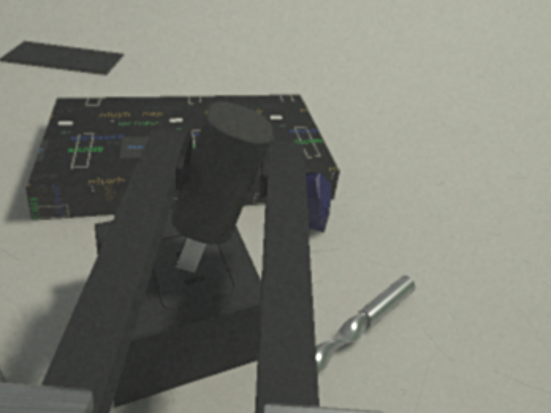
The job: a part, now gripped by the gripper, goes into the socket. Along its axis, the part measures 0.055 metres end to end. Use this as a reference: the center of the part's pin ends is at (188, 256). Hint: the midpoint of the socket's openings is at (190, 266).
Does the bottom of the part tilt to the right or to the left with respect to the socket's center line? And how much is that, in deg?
left, 16 deg
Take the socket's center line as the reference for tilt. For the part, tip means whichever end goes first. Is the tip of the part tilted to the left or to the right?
The tip is tilted to the left.
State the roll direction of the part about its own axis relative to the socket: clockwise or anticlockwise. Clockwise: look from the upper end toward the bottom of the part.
clockwise
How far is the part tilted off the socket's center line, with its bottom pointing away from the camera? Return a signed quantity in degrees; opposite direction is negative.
-7
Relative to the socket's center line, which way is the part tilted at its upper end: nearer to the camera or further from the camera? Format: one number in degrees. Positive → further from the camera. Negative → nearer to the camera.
7
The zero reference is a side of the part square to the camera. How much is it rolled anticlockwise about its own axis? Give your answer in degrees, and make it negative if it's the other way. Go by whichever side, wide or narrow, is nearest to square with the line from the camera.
6
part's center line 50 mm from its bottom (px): (236, 133)
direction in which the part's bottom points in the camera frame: [-0.35, 0.88, 0.31]
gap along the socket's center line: 5.3 mm
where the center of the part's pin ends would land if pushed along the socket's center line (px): (188, 267)
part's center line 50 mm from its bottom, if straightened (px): (191, 137)
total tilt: 17 deg
